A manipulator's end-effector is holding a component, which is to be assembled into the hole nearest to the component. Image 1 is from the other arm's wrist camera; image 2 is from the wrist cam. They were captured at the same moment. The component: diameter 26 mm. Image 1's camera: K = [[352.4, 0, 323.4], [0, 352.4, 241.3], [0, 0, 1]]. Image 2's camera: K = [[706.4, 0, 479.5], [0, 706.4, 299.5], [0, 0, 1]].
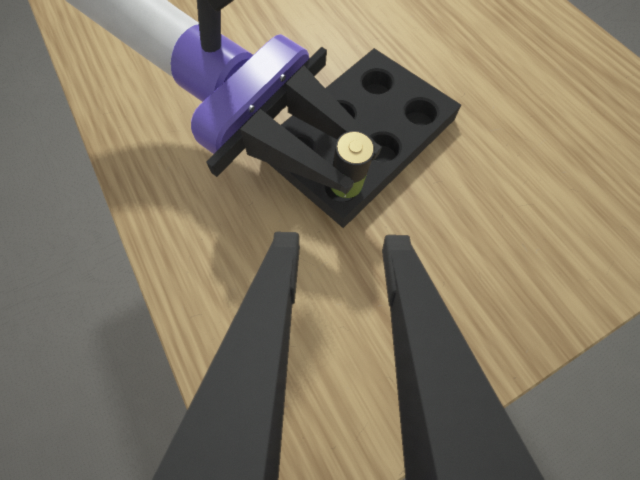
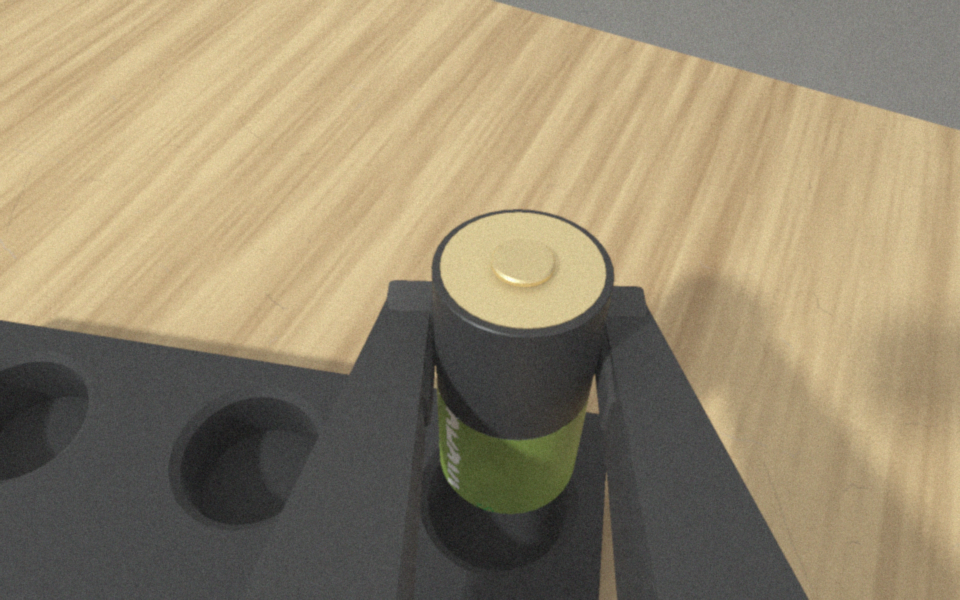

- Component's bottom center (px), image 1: (346, 183)
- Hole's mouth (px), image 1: (341, 185)
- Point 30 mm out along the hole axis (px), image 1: (342, 164)
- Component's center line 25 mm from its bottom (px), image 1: (350, 166)
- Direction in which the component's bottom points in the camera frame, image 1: [-0.06, 0.31, 0.95]
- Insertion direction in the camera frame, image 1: [0.03, 0.36, 0.93]
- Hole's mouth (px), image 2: (498, 495)
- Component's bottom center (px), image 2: (507, 452)
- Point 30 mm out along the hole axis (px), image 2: (507, 425)
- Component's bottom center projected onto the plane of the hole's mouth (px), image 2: (504, 472)
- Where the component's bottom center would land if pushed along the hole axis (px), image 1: (345, 189)
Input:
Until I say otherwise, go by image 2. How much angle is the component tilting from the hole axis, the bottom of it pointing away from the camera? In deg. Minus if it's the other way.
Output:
-6
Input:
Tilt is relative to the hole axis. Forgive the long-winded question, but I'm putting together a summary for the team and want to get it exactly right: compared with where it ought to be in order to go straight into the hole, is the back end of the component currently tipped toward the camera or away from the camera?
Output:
Away
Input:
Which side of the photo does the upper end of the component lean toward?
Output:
The left.
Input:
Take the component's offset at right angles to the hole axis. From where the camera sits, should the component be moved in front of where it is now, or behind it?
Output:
in front
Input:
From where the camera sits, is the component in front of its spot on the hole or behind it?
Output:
behind
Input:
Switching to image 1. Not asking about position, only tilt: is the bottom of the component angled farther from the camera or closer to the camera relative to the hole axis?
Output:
Farther
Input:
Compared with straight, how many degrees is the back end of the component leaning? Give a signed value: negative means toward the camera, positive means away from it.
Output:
-3°
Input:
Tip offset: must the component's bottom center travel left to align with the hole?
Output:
Yes
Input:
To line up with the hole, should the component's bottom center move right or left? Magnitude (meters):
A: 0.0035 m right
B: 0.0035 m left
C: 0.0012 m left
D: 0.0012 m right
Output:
B
